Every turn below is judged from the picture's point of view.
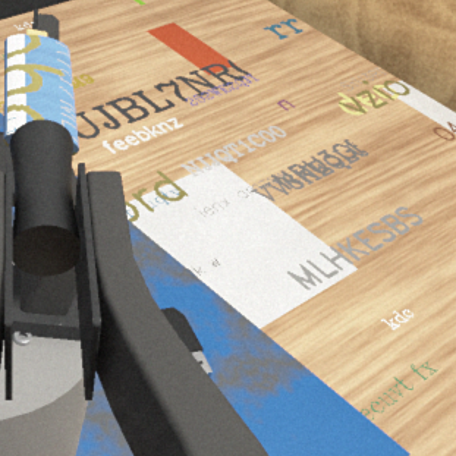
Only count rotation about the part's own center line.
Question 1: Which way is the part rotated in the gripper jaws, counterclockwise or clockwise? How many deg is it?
Clockwise, 11.2°

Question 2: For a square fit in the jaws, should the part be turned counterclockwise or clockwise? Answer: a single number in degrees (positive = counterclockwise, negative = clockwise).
11.2

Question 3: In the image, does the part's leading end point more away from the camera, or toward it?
Away
